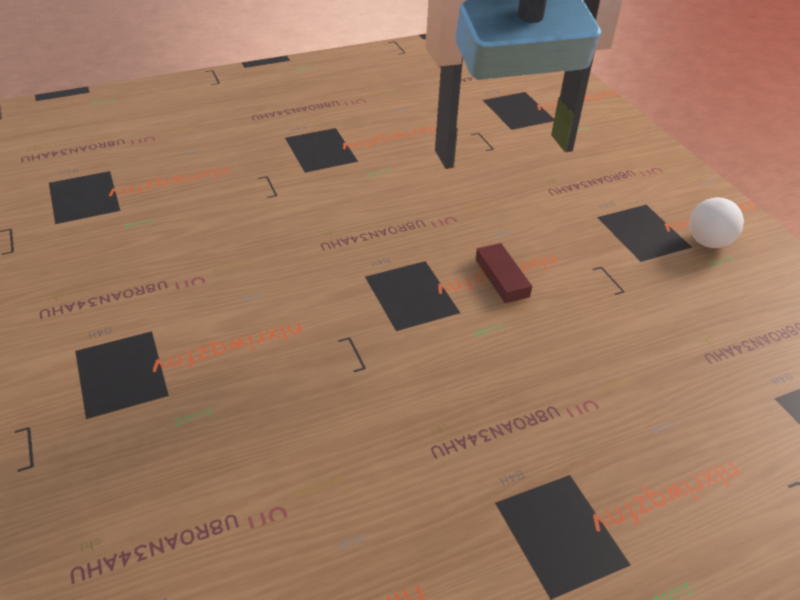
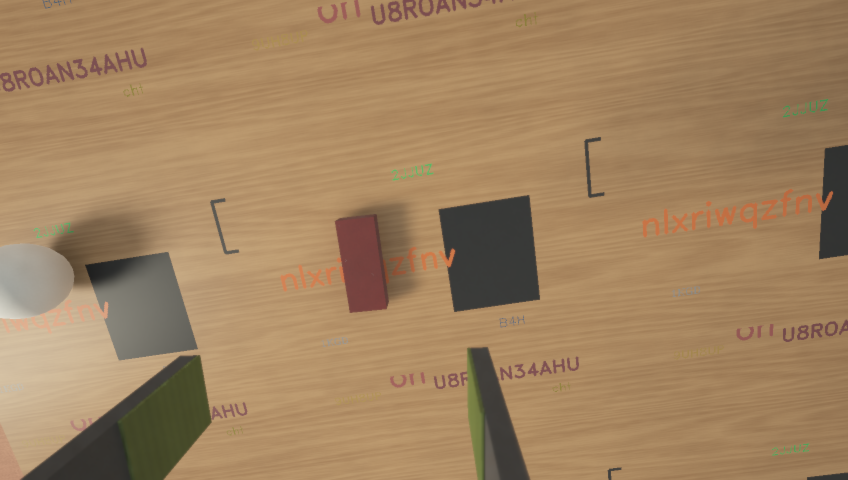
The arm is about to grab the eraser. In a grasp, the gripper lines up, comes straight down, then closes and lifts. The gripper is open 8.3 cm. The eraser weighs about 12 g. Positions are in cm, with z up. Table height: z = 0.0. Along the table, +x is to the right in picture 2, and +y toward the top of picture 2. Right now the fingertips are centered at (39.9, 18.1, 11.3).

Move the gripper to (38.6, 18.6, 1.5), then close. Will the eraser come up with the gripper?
No

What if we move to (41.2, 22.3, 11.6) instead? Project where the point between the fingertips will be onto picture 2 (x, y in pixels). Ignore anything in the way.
(371, 258)

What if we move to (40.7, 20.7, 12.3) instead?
(351, 321)

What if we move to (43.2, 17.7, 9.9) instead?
(438, 371)

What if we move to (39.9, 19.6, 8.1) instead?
(354, 302)

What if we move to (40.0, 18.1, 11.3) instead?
(338, 385)

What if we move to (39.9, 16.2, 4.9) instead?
(369, 343)

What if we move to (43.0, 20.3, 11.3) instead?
(432, 319)

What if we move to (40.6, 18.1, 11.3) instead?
(358, 385)
